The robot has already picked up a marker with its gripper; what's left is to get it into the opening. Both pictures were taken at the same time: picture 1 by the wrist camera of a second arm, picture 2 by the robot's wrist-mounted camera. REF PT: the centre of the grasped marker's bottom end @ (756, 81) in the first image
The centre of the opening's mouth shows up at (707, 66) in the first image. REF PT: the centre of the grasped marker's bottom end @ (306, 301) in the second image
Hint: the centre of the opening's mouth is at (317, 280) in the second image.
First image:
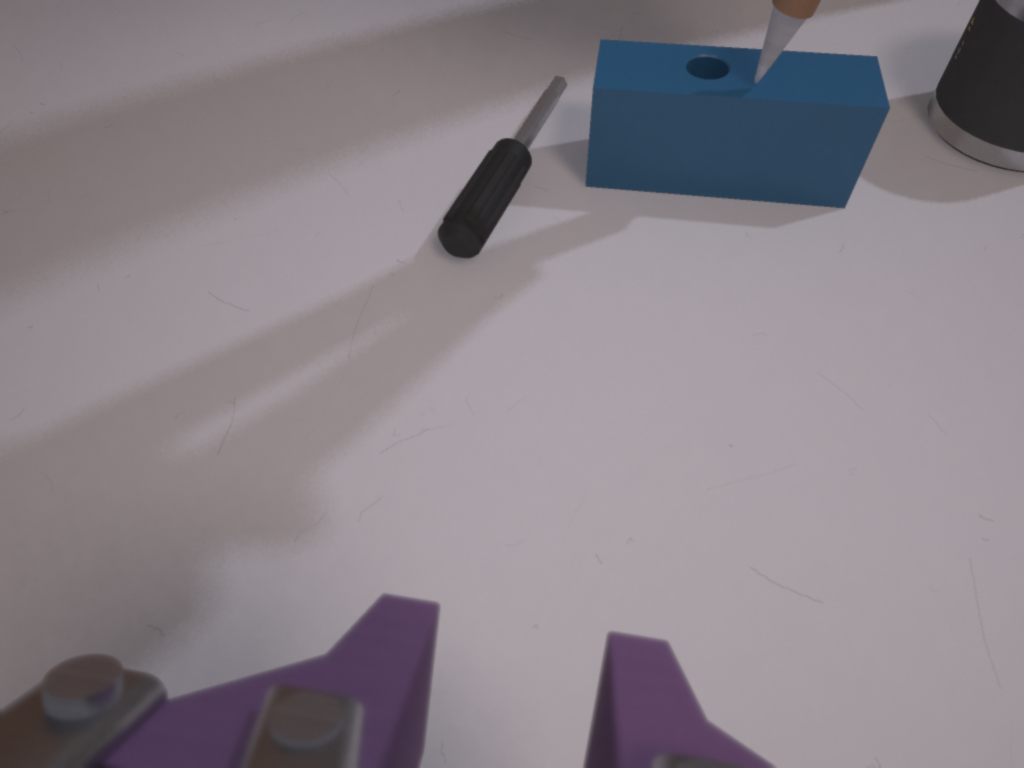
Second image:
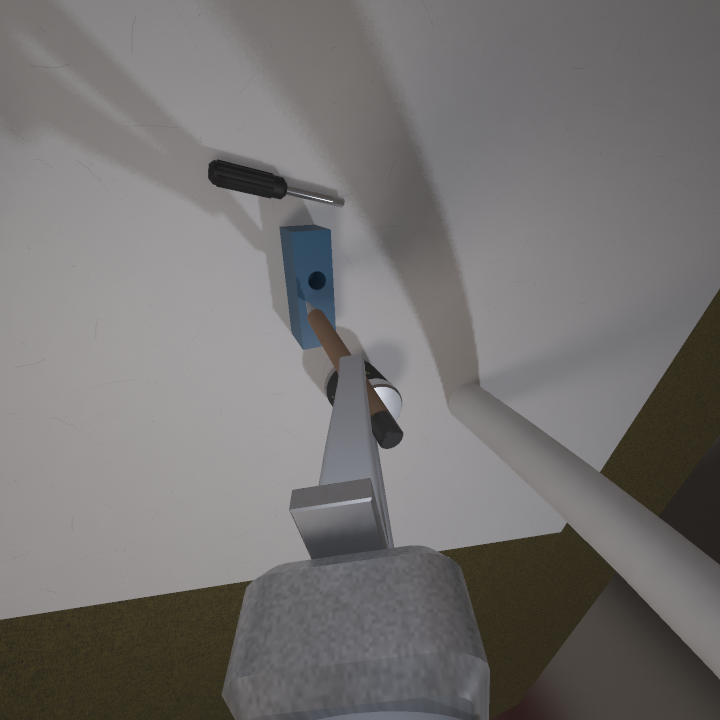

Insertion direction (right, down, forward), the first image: [0.02, 0.58, 0.81]
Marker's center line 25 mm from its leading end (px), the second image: (316, 317)
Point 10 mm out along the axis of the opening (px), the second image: (321, 283)
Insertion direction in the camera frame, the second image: [-0.40, -0.41, 0.82]
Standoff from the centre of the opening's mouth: 2.2 mm
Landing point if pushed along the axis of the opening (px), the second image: (305, 301)
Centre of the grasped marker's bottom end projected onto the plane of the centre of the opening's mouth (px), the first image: (754, 88)
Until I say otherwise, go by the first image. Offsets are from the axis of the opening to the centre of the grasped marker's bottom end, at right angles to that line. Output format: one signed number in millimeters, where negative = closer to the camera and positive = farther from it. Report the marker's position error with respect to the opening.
-8.1
